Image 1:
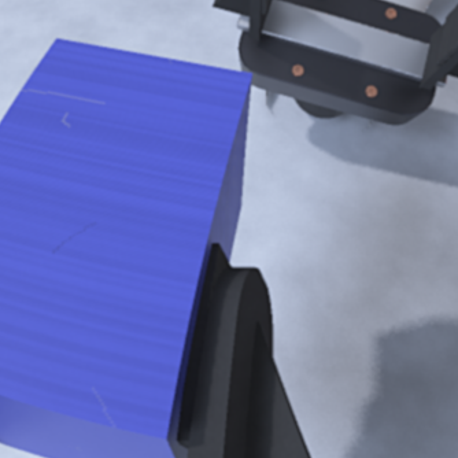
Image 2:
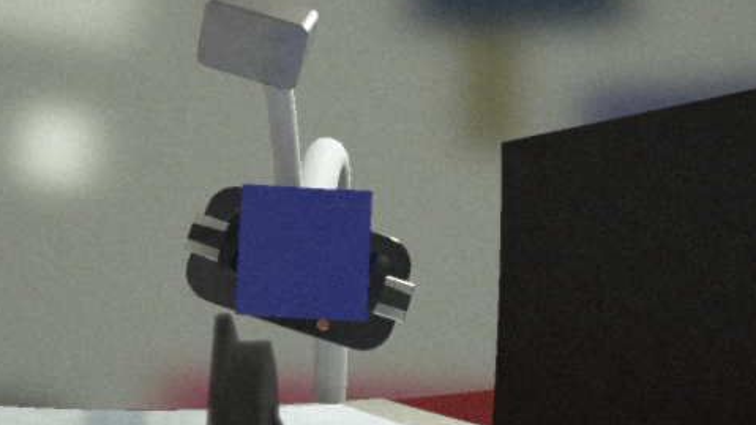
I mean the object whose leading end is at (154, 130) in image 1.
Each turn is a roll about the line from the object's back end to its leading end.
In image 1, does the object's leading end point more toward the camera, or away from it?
Away

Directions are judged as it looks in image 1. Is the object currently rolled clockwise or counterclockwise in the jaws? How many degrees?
15° clockwise
